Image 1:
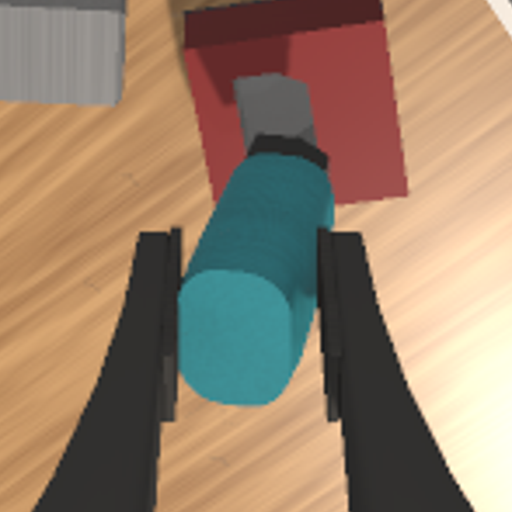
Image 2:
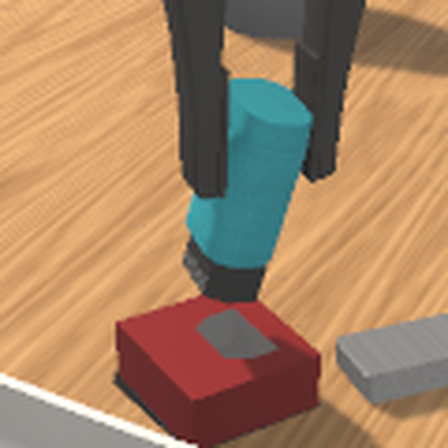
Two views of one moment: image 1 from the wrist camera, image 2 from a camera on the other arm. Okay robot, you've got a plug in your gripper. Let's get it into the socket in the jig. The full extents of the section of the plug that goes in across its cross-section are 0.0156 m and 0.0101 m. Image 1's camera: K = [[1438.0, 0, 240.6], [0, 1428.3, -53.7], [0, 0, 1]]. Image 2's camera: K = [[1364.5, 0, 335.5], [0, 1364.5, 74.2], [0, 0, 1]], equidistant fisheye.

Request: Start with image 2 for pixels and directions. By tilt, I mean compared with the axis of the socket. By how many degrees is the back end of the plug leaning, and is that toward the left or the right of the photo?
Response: 13°, toward the right.

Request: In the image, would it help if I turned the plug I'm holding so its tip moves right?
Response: Yes

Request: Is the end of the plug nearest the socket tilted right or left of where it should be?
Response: left

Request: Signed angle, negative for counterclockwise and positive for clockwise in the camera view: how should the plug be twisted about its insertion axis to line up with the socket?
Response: -9°

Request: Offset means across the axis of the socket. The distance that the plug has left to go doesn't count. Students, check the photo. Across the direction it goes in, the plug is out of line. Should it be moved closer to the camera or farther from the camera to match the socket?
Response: Closer

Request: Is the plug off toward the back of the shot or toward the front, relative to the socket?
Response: Toward the back

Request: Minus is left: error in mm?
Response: -3.5 mm
